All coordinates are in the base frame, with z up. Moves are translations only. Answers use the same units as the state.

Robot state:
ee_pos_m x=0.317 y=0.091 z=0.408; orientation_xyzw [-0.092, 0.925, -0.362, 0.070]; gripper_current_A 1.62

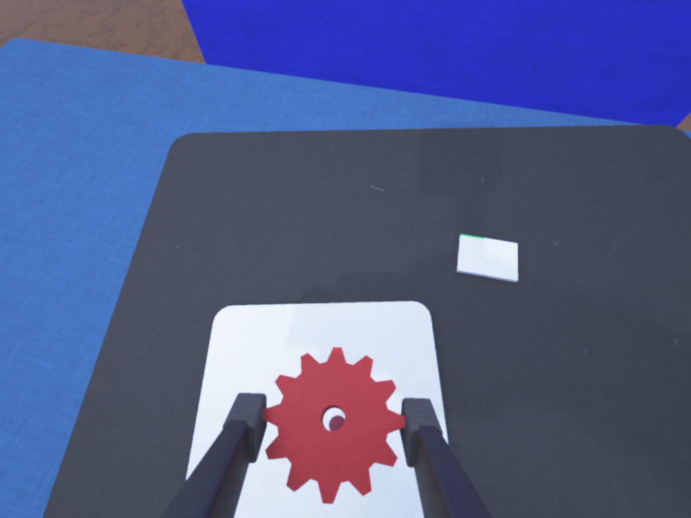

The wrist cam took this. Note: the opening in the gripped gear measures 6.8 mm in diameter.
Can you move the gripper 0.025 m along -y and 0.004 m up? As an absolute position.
x=0.317 y=0.066 z=0.412
